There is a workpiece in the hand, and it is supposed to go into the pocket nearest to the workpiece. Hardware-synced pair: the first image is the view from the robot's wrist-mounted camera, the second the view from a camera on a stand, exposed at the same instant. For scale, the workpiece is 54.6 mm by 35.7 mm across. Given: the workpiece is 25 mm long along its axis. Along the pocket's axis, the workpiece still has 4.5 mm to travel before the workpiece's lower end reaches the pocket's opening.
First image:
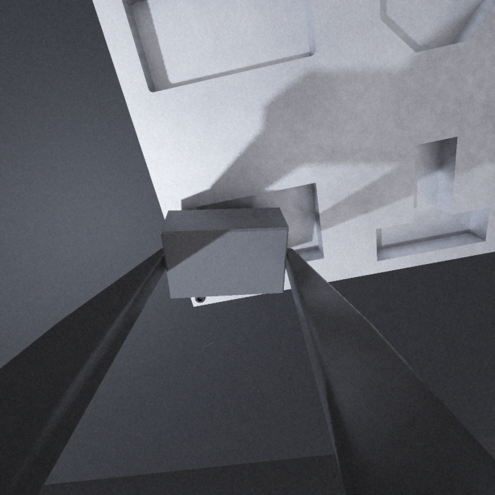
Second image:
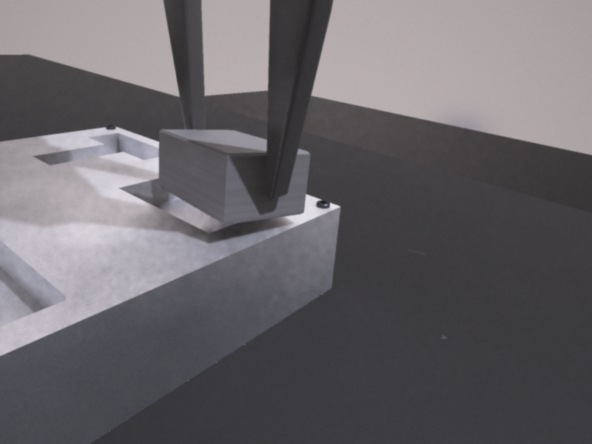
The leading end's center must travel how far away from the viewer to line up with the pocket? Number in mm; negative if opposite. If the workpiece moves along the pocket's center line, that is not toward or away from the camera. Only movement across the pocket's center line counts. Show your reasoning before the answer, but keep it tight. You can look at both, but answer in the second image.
The second image: leading end at (227, 200), pocket at (201, 195)
The first image: leading end at (225, 240), pocket at (262, 233)
Let g be the gap along the axis, d the offset away from the second image's camera, and s the offset to the right in the second image
s ≈ 10.9 mm
In the second image it looks -1.9 mm out along the axis: 0.93 g + 0.36 d - 0.01 s = -1.9
In the first image it looks -19.6 mm across the axis (right is positive): 0.77 d - 0.64 s = -19.6
Solving: g = 4.4 mm, d = -16.4 mm
=> 16.4

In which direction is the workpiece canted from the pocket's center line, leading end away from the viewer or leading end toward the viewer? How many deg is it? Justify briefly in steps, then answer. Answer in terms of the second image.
If it were straight, the workpiece would be seen about 68° from end-on
It's seen about 74° from end-on
Its back end leans 74 - 68 = 6° away from the viewer, so its leading end points toward the viewer
=> Toward, 6°

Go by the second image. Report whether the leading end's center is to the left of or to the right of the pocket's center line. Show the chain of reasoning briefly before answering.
Leading end at (227, 200), pocket at (201, 195)
Gap along the axis ≈ 4.5 mm
Pushed straight in, it lands at (227, 210)
Its miss has a component of 26.0 px to the right
Scale that way ≈ 2.38 px/mm
Offset = 26.0 / 2.38 = 10.9 mm
=> Right

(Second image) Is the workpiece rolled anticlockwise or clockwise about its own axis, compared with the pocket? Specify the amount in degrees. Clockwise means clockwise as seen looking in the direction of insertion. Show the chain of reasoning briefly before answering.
Across its leading end, its midline runs from (189, 204) to (261, 196)
Matched to the pocket, that would run from (194, 206) to (256, 194)
So it's rolled about 11° clockwise
=> Clockwise, 11°

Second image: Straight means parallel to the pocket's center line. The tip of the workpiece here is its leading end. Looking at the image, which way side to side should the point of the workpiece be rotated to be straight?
Right
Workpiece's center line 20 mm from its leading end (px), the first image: (226, 260)
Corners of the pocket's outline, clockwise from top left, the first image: (195, 206), (315, 182), (324, 258), (215, 278)
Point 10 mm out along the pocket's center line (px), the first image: (263, 240)
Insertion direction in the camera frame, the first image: [-0.02, -0.40, 0.91]
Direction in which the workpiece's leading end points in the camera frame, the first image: [-0.09, -0.49, 0.87]
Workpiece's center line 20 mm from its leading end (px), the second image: (230, 151)
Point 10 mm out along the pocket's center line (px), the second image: (201, 174)
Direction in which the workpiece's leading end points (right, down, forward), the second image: [-0.10, 0.95, 0.30]
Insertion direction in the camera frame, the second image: [-0.06, 0.91, 0.41]
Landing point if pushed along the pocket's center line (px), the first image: (226, 236)

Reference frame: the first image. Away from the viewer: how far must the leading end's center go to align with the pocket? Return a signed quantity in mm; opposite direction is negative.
-1.2
